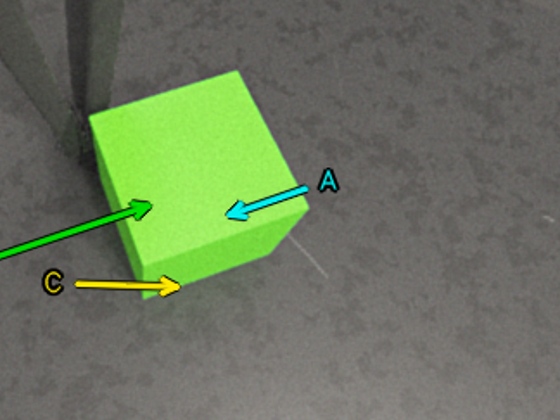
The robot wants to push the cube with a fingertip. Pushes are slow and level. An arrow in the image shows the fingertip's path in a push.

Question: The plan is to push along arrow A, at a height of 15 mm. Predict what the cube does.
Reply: It slides, and turns clockwise by about 10° (seen from above).
